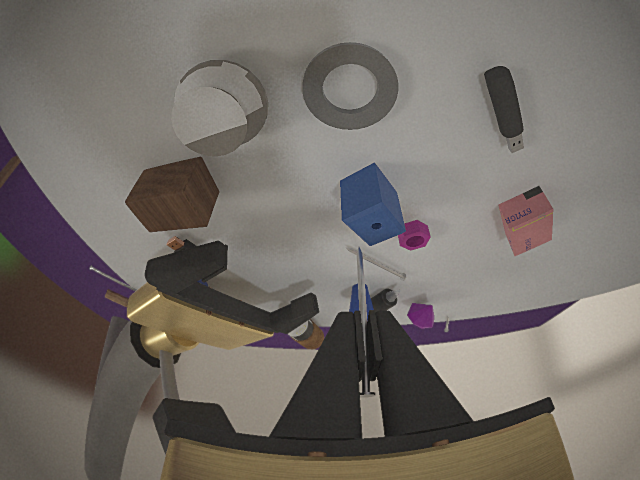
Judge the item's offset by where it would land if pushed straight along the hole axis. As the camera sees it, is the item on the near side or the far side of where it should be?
the far side
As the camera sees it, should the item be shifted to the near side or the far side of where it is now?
the near side
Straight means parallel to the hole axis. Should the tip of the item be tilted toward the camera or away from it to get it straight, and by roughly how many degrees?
Toward the camera, 6°
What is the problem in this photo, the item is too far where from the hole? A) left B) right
A
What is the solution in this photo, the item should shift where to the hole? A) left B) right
B
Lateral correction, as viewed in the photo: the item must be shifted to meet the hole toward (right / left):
Right
